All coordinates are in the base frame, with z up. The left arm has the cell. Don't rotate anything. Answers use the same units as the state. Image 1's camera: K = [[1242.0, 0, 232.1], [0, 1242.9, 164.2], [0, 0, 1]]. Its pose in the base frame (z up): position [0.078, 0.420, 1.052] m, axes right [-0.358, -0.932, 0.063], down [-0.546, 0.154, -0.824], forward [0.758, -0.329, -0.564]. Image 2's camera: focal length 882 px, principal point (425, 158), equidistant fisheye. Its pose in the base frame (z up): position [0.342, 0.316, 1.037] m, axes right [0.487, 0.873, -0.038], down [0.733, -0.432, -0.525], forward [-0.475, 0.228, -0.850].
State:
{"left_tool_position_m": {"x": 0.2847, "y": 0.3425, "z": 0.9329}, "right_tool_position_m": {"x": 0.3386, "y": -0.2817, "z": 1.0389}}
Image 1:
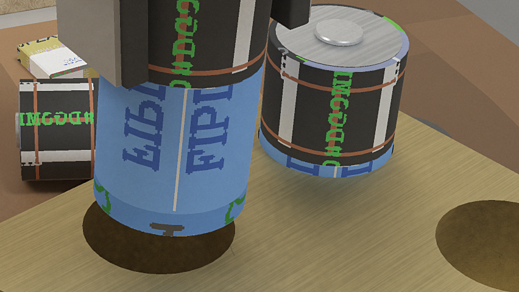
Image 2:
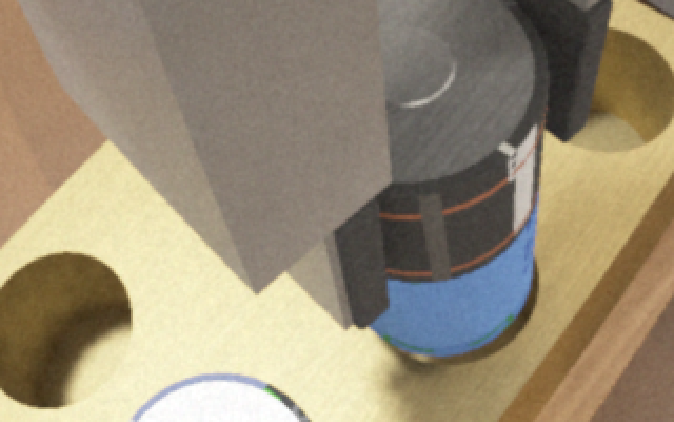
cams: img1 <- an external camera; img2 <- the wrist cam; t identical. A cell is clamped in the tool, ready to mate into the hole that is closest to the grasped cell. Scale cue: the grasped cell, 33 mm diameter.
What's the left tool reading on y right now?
0.3425 m
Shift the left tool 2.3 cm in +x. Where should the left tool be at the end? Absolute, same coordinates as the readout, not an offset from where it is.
{"x": 0.3077, "y": 0.3425, "z": 0.9329}
